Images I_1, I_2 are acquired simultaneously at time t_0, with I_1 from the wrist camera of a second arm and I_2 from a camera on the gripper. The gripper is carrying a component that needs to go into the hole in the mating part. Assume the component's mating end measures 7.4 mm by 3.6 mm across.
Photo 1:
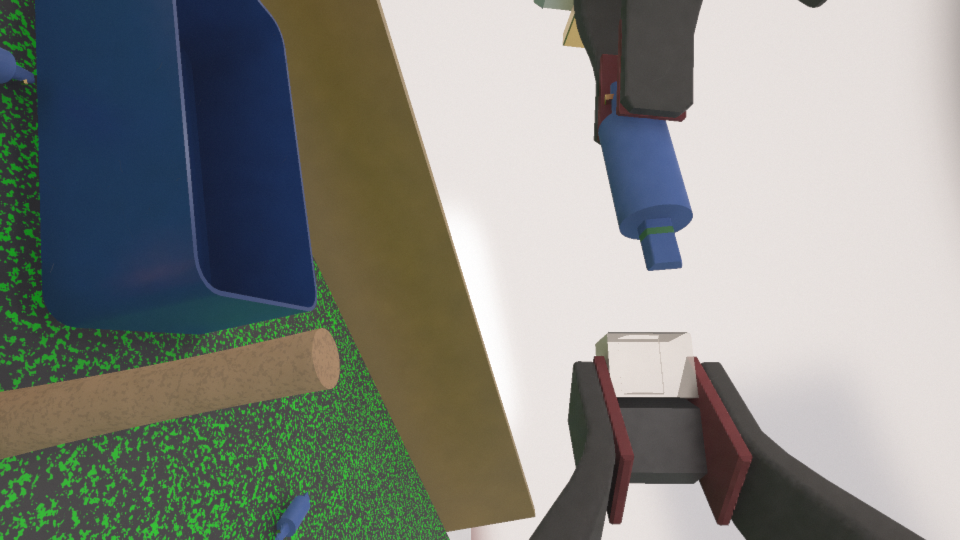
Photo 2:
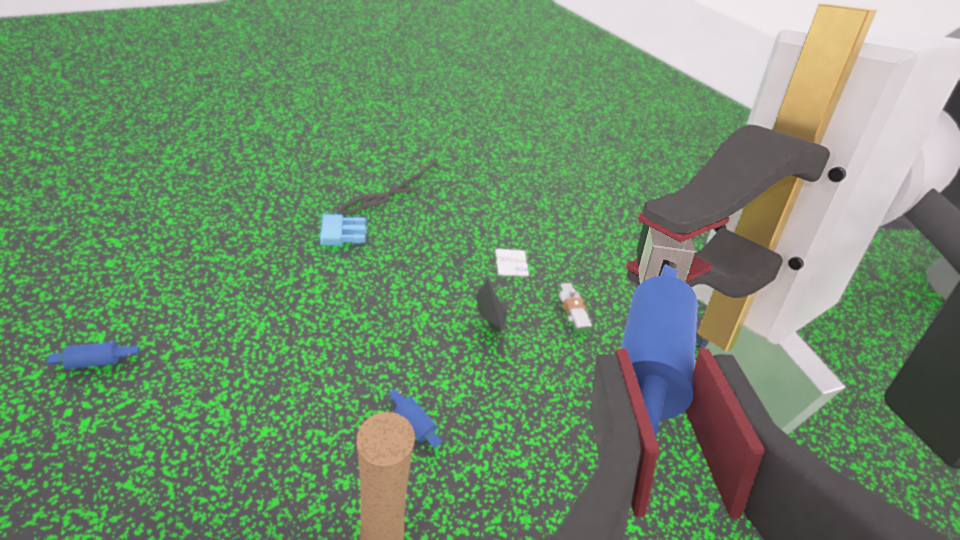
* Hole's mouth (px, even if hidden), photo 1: [640, 337]
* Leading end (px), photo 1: [666, 266]
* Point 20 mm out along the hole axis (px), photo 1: [631, 238]
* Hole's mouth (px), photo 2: [667, 271]
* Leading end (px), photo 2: [667, 277]
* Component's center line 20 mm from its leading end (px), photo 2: [660, 330]
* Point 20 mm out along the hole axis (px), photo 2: [675, 315]
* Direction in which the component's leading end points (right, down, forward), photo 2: [0.35, -0.55, 0.76]
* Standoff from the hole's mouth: 15.3 mm
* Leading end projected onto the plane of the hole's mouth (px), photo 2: [661, 246]
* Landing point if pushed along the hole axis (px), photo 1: [674, 340]

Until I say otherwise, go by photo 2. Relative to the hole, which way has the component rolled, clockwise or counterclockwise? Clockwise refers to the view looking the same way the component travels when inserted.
Clockwise

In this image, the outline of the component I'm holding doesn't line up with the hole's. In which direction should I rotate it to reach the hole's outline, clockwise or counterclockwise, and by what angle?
Counterclockwise, 3.1°.

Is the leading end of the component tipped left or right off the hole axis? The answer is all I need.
Right

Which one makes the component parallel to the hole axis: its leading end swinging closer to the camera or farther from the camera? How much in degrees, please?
0.1° farther

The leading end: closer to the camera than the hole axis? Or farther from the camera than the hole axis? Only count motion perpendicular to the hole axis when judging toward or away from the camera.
Closer

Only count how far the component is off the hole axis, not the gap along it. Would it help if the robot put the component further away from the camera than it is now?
Yes
